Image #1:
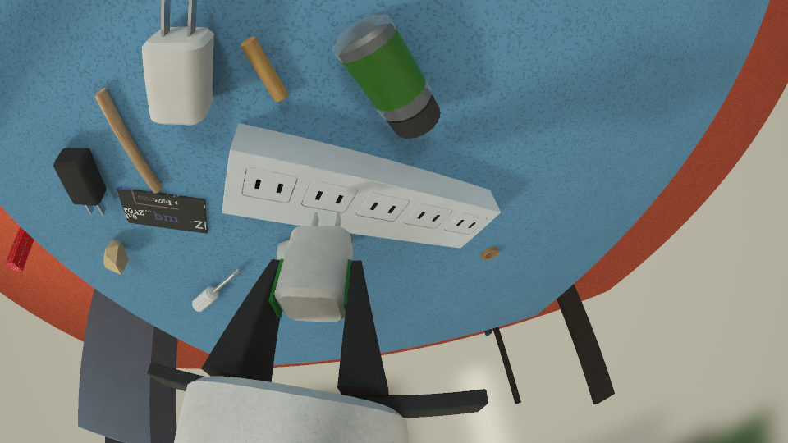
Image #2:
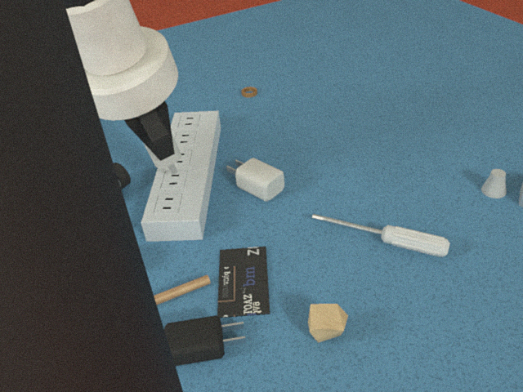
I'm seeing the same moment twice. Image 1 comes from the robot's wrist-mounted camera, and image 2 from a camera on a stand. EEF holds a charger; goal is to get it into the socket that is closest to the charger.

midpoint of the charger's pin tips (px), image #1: [328, 216]
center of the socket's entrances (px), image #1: [329, 197]
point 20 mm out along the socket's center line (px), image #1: [331, 225]
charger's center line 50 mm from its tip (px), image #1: [313, 290]
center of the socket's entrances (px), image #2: [174, 179]
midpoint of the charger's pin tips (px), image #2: [172, 169]
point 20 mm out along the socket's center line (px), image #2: [170, 162]
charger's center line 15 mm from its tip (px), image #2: [167, 159]
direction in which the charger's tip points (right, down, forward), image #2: [0.17, 0.59, 0.79]
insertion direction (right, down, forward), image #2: [0.07, 0.78, 0.63]
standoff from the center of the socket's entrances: 13.1 mm
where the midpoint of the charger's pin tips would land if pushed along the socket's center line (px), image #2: [175, 180]
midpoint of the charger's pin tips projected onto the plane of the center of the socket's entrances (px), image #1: [326, 198]
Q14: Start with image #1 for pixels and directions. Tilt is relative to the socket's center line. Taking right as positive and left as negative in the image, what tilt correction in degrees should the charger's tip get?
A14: -11°
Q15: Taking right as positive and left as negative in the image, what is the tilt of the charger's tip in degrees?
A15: 11°
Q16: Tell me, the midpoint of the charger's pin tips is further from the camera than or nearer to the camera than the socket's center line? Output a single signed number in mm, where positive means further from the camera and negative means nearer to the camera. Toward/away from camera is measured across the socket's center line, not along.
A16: 0.4
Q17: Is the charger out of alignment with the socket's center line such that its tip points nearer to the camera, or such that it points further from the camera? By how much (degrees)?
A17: further, 11°
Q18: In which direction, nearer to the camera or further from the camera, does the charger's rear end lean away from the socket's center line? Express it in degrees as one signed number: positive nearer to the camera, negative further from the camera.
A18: 11
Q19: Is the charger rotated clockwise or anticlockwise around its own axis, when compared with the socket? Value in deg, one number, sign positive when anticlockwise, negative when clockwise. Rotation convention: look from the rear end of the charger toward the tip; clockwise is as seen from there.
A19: 27
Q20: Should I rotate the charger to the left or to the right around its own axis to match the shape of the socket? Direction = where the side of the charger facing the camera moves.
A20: right
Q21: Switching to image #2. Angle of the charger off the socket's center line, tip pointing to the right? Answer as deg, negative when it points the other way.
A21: 10
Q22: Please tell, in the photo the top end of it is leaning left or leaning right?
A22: left
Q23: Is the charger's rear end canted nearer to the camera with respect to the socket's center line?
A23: yes
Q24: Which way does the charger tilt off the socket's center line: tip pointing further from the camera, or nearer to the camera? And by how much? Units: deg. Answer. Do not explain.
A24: further, 12°
